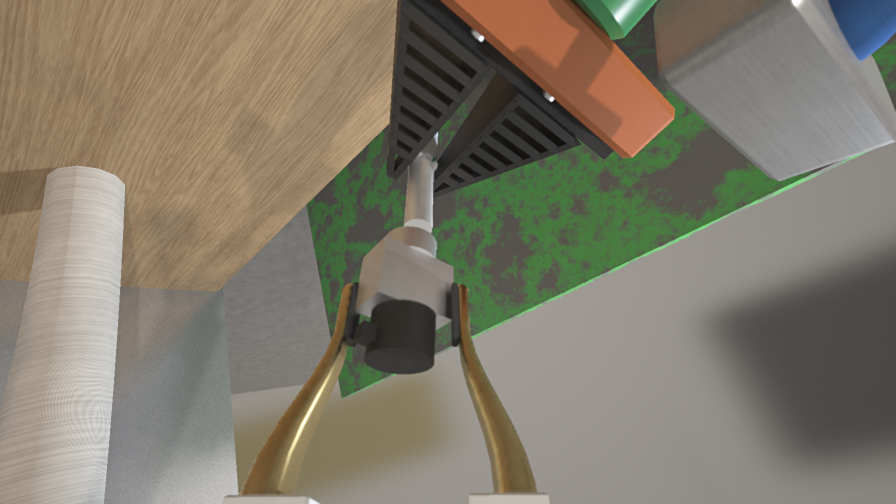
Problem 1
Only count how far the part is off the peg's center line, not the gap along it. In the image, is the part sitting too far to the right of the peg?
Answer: No
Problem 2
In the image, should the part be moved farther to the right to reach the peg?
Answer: Yes
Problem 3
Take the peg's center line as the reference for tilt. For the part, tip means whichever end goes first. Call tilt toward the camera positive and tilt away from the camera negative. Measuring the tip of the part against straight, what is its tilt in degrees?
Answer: +2°
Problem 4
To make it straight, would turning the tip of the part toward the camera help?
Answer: No
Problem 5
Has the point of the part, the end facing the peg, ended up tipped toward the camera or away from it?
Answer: Toward the camera
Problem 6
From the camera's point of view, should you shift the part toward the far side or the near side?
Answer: The far side
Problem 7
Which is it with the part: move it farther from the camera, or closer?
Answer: Move it farther from the camera, 2.6 mm.
